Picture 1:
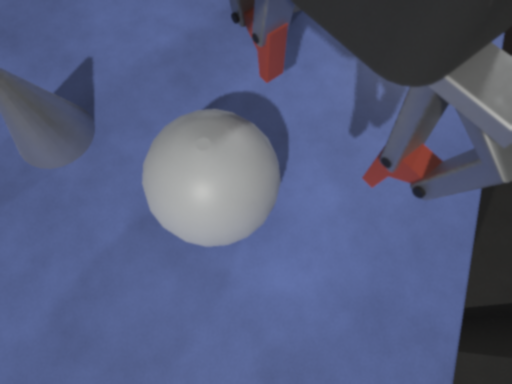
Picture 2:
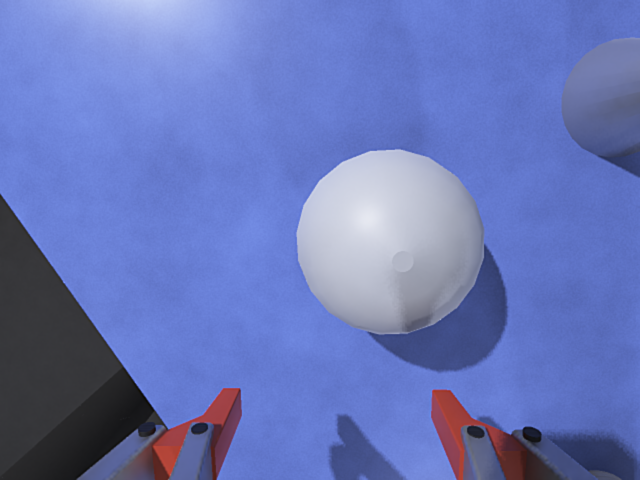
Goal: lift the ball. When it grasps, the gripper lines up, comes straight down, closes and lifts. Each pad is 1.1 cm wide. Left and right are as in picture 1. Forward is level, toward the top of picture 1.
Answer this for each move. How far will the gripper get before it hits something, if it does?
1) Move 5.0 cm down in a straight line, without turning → All the way
